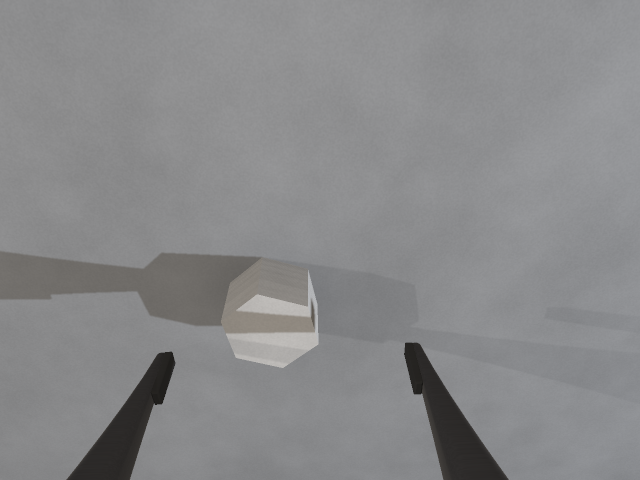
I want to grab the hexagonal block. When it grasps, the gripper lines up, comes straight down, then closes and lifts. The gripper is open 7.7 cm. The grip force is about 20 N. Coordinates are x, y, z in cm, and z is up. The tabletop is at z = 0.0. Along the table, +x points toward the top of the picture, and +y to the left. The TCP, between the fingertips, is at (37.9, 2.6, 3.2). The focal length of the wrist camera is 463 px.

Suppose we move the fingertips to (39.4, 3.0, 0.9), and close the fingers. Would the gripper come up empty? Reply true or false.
true

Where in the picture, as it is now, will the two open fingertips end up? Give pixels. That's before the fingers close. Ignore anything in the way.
(171, 279) and (386, 271)

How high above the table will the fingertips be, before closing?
0.9 cm
